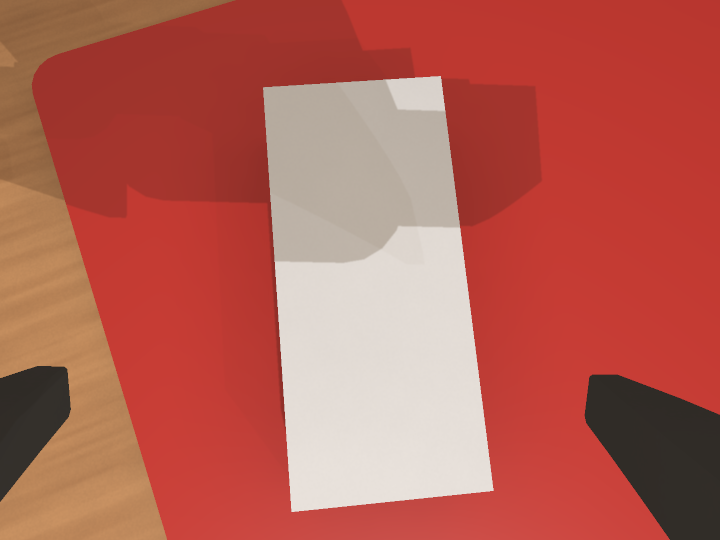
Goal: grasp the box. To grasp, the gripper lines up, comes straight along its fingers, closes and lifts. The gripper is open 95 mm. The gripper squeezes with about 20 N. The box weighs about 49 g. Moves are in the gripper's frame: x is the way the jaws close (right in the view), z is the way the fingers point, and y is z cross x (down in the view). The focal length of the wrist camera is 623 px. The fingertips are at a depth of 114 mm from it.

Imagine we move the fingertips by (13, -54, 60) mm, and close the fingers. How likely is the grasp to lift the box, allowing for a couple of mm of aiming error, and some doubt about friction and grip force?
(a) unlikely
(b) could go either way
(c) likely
a

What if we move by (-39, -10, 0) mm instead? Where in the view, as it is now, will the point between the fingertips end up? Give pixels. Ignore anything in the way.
(114, 338)

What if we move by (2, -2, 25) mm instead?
(341, 336)

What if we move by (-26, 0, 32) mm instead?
(219, 332)

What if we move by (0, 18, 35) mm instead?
(332, 400)

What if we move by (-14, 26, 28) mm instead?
(274, 442)

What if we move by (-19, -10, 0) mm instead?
(229, 341)
